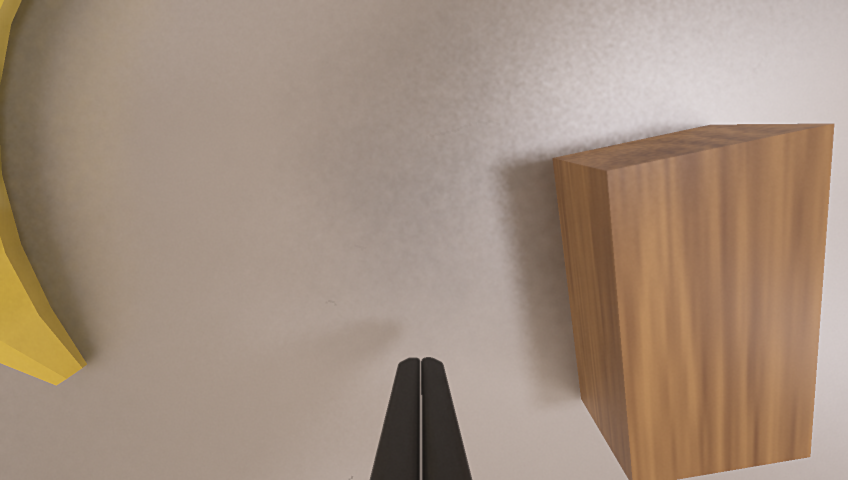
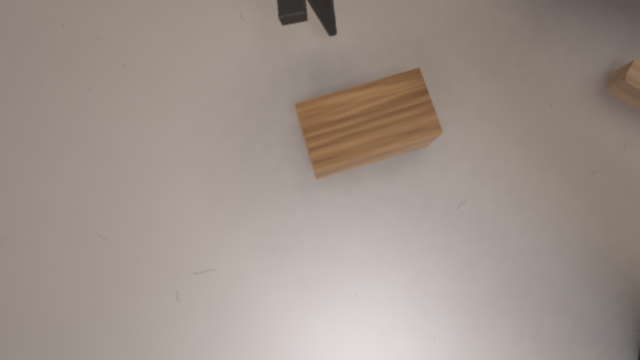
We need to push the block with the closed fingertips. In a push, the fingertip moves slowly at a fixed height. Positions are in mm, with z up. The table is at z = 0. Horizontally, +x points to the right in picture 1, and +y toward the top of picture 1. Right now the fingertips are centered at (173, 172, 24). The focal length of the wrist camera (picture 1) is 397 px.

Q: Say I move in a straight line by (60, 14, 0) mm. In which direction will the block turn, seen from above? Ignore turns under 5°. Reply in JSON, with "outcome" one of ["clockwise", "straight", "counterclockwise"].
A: {"outcome": "straight"}

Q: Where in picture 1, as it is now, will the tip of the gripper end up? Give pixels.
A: (653, 315)

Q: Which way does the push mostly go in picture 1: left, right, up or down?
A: right
